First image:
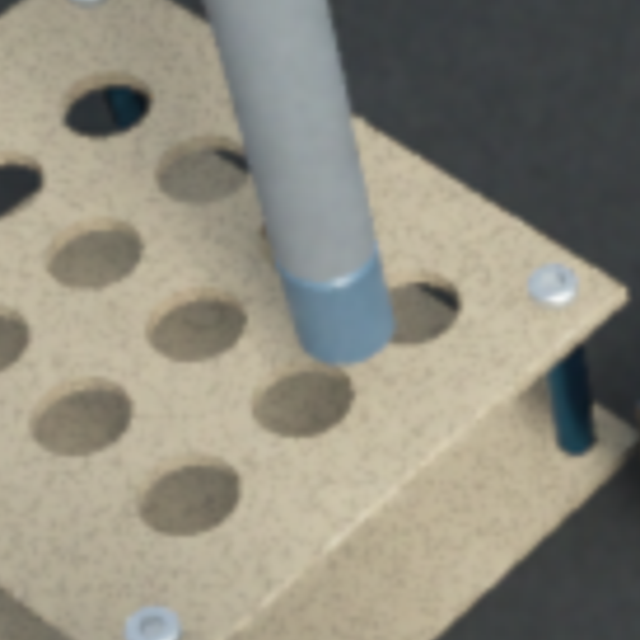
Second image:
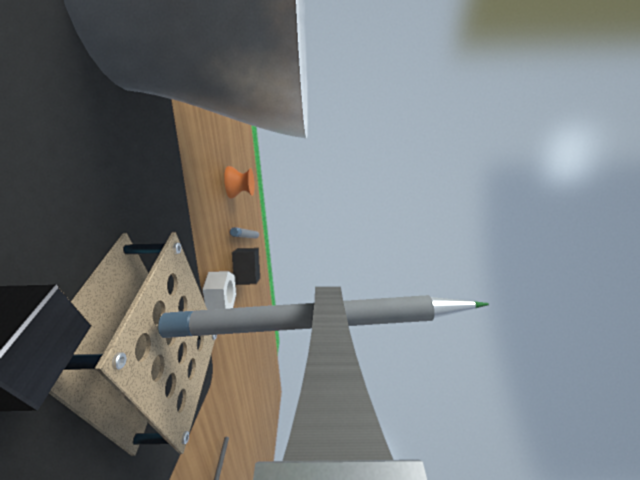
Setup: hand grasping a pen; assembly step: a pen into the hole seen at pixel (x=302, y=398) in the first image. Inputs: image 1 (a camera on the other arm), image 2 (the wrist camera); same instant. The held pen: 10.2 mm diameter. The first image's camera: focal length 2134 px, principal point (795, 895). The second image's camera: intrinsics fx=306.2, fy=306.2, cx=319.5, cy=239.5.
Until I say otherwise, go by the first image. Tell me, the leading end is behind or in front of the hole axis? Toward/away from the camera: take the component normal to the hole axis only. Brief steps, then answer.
The first image: leading end at (346, 332), hole at (302, 398)
The second image: leading end at (163, 325), hole at (159, 312)
Let g be the gap along the axis, d the offset away from the first image's camera, and s the offset to the right in the first image
s ≈ 6.2 mm
In the first image it looks 5.2 mm out along the axis: 0.68 g + 0.73 d - 0.01 s = 5.2
In the second image it looks 5.0 mm across the axis (down is positive): 0.94 d + 0.35 s = 5.0
Solving: g = 4.5 mm, d = 3.0 mm
Answer: behind

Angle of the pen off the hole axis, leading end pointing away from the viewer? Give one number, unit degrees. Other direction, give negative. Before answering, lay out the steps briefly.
Leading end at (346, 332)
30 mm back along its center line: (292, 110)
If it were straight, that would be at (283, 100)
The difference has a component of 11.5 px toward the viewer
At about 7.69 px/mm, that's 11.5 / 7.69 = 1.5 mm
Its back end leans asin(1.5 / 30) = 3° that way, so its leading end points away from the viewer
Answer: 3

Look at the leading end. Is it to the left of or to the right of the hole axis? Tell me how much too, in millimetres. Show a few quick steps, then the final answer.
Leading end at (346, 332), hole at (302, 398)
Gap along the axis ≈ 4.5 mm
Pushed straight in, it lands at (354, 362)
Its miss has a component of 59.9 px to the right
Scale that way ≈ 9.6 px/mm
Offset = 59.9 / 9.6 = 6.2 mm
Answer: right, 6.2 mm

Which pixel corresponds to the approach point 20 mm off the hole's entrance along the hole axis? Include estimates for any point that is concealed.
(258, 257)

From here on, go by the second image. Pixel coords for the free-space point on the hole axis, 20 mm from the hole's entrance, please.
(205, 311)

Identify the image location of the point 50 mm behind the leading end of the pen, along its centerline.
(283, 317)

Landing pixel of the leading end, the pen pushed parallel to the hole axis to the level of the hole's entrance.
(152, 325)
